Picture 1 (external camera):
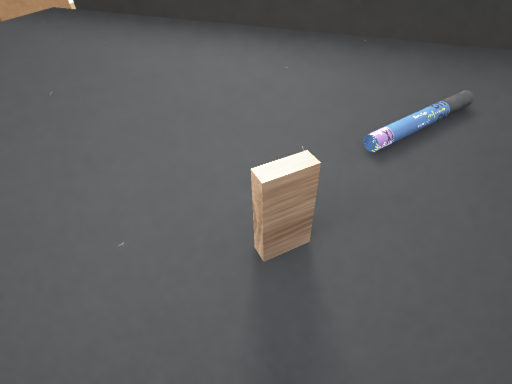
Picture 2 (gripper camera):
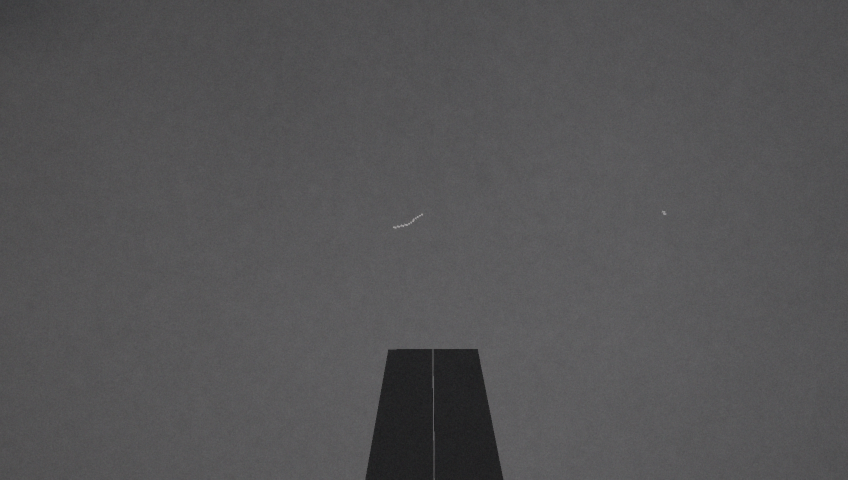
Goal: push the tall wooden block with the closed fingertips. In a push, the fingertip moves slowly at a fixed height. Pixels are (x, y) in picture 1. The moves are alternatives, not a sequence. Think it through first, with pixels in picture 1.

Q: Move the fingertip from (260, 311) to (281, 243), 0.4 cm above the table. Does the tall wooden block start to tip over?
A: Center of mass: (283, 209)
The push is 0.4 cm up, and the edge of the base is 0.7 cm past the center of mass.
Tipping takes table friction over about 1.8, and most tables have less.
Answer: No.

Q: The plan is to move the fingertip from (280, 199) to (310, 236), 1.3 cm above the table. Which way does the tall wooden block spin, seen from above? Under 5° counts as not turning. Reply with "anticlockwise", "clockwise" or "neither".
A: Center of mass: (283, 209)
Looking along the push, its line passes 1.3 cm left of the center of mass.
Pushing on the left turns it clockwise.
Answer: clockwise

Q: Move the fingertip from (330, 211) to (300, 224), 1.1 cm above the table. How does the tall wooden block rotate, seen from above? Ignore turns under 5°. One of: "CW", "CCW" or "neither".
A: Center of mass: (283, 209)
Looking along the push, its line passes 0.1 cm right of the center of mass.
That leaves almost no lever to turn it.
Answer: neither

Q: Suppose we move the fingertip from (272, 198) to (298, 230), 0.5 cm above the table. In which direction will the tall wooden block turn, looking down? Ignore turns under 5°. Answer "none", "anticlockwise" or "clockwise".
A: Center of mass: (283, 209)
Looking along the push, its line passes 1.3 cm left of the center of mass.
Pushing on the left turns it clockwise.
Answer: clockwise
